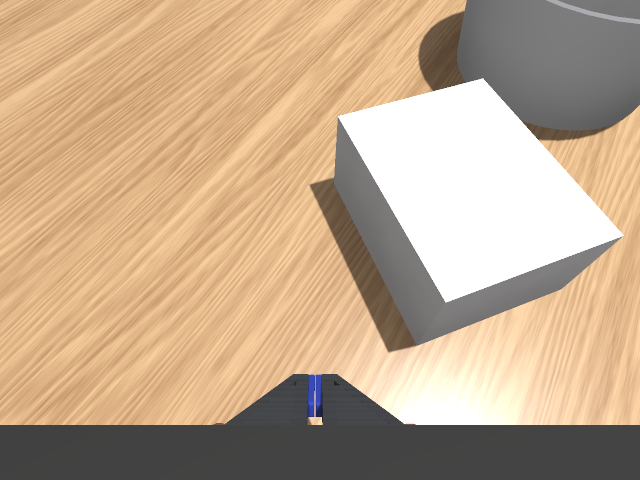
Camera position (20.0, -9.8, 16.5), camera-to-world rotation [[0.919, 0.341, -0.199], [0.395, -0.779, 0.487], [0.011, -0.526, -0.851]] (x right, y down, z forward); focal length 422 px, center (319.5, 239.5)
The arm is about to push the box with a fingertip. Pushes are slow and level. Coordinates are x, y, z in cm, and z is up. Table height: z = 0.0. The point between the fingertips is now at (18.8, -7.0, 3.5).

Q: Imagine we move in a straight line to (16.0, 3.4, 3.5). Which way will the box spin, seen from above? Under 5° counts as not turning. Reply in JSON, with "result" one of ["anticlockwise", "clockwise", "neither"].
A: {"result": "clockwise"}
